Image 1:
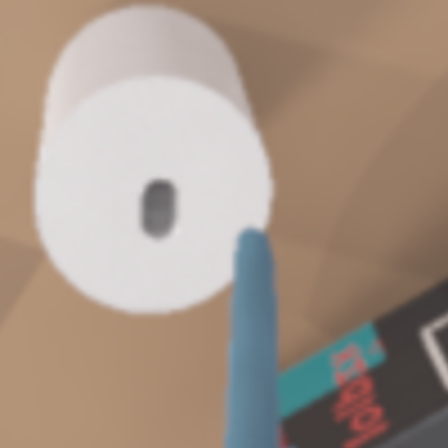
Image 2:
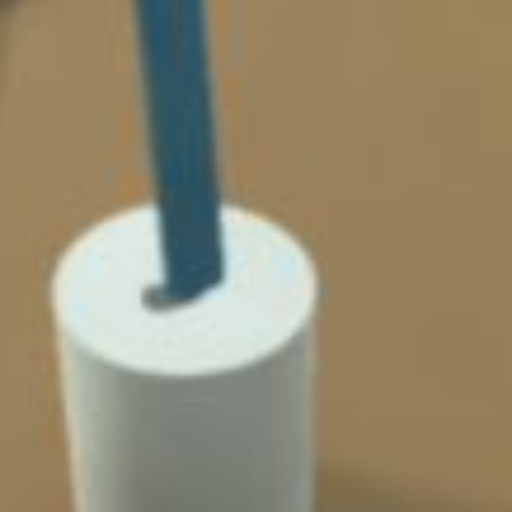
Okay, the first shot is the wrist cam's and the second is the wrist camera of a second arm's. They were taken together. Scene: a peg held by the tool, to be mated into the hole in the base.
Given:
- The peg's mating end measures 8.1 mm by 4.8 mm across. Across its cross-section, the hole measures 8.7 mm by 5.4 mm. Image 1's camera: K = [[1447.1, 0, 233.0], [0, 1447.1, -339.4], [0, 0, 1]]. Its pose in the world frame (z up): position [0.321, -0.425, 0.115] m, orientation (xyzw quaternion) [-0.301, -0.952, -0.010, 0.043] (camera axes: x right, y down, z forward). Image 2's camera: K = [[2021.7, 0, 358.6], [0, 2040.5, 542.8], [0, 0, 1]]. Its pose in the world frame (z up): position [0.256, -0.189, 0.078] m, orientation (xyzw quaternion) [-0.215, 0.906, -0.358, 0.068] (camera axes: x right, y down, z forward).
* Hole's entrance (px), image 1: (159, 209)
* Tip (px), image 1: (255, 256)
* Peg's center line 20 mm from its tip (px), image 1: (254, 324)
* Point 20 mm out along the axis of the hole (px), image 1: (165, 267)
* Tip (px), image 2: (195, 284)
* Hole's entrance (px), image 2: (172, 293)
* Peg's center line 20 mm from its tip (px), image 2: (181, 135)
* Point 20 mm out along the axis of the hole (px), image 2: (166, 164)
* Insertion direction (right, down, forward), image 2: [-0.03, 0.68, 0.73]
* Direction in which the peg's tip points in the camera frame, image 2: [0.03, 0.74, 0.67]
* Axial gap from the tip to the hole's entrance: 12 mm
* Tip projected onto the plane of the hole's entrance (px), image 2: (198, 358)
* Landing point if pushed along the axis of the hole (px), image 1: (246, 222)
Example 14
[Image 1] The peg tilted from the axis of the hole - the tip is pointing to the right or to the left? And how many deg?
6° right
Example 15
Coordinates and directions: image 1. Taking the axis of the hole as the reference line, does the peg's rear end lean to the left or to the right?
Left
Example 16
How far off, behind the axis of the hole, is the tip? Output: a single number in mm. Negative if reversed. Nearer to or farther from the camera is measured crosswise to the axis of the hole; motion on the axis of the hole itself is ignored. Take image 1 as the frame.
5
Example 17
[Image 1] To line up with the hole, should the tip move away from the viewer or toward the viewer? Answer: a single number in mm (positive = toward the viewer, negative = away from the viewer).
5
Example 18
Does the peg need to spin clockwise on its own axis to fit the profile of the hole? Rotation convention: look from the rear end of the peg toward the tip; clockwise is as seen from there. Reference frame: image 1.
Yes
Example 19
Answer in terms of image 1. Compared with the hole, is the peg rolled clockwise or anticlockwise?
Anticlockwise
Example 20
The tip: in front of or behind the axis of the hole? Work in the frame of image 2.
In front
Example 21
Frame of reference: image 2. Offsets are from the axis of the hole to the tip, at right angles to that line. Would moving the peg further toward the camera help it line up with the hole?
No
